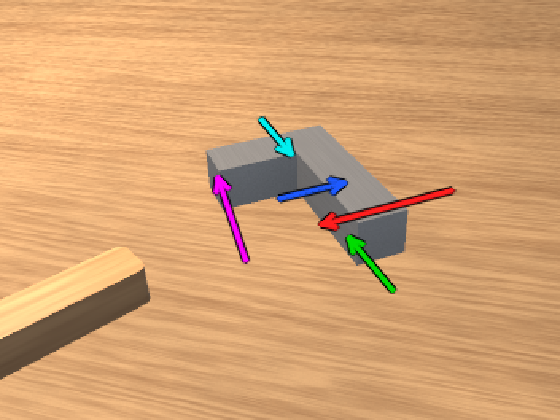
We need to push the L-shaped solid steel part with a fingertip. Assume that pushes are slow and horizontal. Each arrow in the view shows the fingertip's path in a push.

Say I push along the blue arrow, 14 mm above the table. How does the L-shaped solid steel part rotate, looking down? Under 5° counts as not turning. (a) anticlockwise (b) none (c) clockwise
a

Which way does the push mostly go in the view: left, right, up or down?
right

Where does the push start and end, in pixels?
From (279, 198) to (343, 182)
